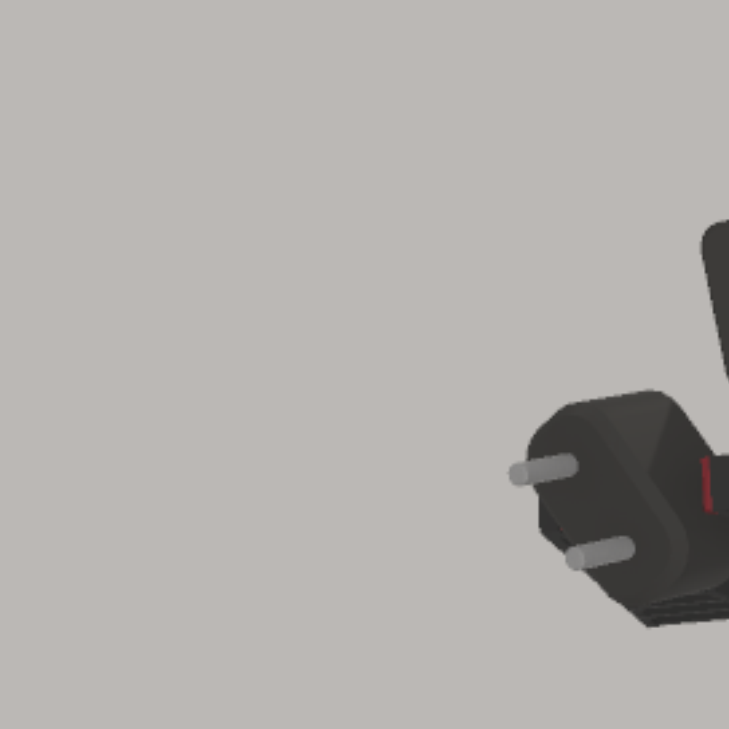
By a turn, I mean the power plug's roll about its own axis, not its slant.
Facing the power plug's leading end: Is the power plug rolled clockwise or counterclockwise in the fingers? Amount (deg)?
Counterclockwise, 29°
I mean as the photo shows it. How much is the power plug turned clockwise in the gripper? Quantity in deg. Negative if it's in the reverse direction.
-29
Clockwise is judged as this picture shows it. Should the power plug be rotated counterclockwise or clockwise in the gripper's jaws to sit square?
Clockwise
